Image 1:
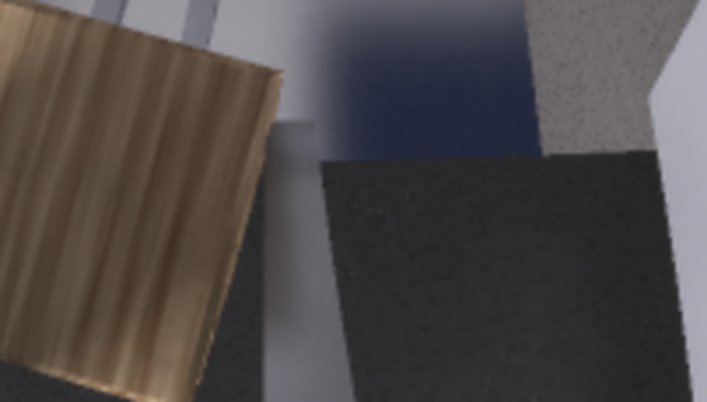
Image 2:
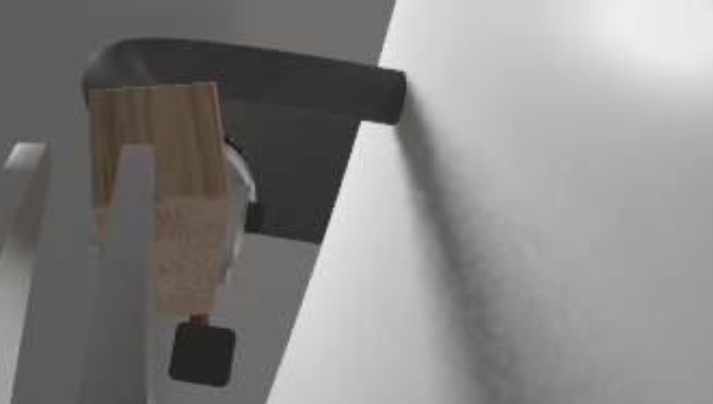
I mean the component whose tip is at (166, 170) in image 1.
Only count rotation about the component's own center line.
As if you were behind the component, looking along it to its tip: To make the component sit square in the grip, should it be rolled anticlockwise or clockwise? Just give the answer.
Anticlockwise
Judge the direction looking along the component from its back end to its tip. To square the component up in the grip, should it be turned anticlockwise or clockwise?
Anticlockwise
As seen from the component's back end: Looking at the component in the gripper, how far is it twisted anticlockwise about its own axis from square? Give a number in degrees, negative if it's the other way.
-16.0
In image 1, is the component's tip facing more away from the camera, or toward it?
Away
